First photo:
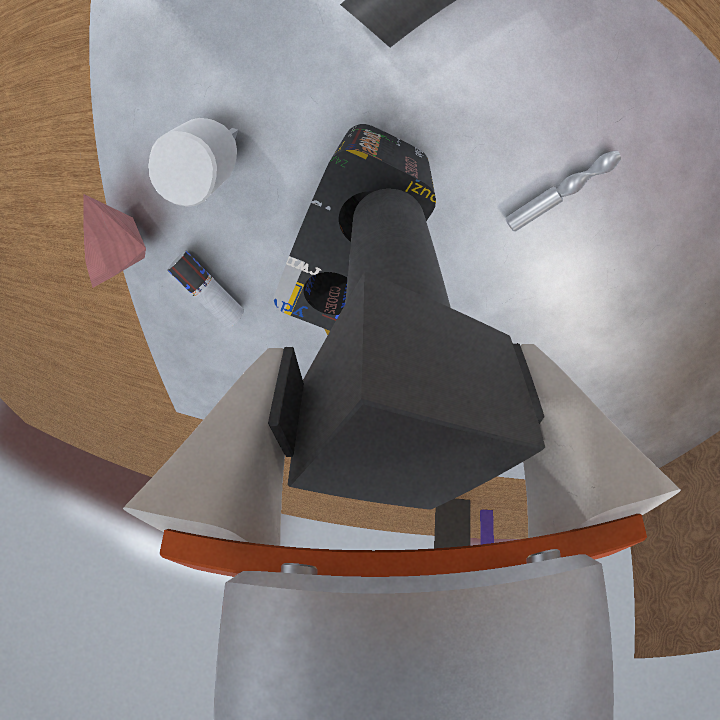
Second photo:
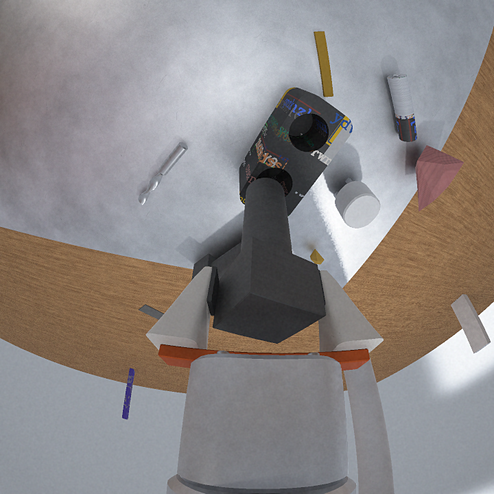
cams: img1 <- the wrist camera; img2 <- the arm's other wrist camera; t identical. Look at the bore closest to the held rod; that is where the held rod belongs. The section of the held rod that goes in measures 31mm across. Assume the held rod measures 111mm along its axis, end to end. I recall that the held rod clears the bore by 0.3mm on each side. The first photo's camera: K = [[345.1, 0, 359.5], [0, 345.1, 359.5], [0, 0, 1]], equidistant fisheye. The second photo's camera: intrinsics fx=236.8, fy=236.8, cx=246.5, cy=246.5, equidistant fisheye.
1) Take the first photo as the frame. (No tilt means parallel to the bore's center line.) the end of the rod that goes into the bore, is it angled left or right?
left
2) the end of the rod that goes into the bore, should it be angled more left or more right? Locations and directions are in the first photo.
right
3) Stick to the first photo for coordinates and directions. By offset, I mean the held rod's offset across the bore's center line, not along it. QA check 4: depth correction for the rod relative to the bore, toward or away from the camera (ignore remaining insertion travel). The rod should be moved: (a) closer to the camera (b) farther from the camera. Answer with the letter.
b
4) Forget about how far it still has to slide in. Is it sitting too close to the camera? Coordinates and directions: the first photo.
Yes
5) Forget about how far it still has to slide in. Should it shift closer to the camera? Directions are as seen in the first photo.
No
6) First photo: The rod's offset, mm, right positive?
7 mm
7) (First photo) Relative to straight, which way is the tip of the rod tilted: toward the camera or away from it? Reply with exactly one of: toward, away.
away
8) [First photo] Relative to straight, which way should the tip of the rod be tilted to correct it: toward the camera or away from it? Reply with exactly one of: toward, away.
toward
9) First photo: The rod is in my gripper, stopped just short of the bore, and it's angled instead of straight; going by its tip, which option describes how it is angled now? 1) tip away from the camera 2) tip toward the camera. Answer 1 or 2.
1
